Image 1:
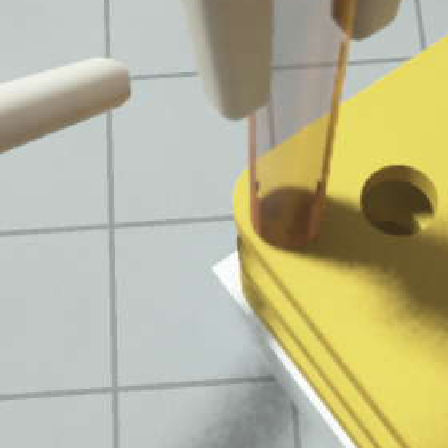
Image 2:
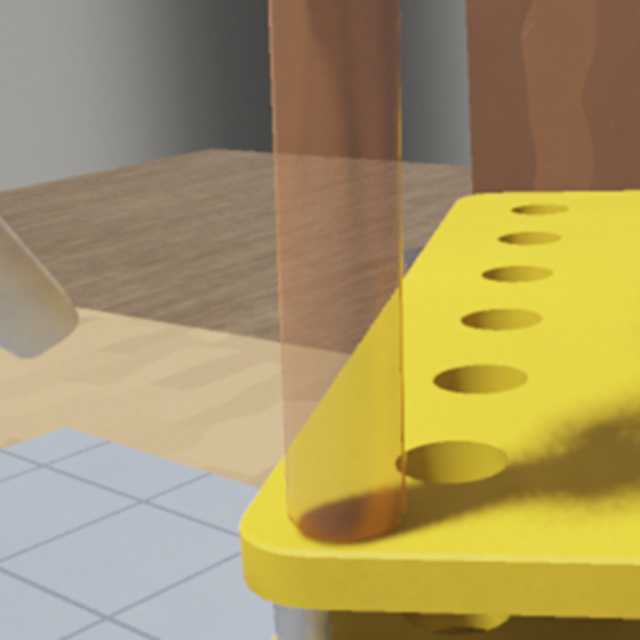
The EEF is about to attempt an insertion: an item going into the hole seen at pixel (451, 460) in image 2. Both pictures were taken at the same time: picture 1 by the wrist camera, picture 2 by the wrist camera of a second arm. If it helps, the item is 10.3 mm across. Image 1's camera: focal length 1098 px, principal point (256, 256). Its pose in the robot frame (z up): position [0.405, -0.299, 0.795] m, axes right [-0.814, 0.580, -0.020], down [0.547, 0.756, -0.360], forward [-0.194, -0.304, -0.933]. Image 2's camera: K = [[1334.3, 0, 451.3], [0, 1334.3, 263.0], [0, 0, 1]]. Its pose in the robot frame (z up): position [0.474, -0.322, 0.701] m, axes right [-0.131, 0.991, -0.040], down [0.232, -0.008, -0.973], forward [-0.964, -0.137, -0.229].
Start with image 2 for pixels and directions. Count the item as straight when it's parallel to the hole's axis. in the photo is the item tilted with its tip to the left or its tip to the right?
left
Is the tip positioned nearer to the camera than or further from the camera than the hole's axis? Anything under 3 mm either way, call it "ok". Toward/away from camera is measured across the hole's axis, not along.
nearer
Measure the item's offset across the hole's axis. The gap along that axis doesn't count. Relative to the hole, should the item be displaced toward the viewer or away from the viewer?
Away from the viewer
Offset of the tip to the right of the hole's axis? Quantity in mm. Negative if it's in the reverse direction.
-10
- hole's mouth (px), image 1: (399, 199)
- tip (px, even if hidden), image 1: (285, 216)
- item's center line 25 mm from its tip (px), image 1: (291, 139)
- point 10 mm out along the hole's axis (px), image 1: (406, 169)
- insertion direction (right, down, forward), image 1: [0.02, 0.36, 0.93]
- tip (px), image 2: (346, 519)
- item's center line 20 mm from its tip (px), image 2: (341, 296)
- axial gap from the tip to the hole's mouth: 0 mm
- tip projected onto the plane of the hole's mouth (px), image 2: (346, 522)
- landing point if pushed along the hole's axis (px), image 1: (285, 217)
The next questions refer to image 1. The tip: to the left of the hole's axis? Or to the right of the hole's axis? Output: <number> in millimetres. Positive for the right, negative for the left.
-15
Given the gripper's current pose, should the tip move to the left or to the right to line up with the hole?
right
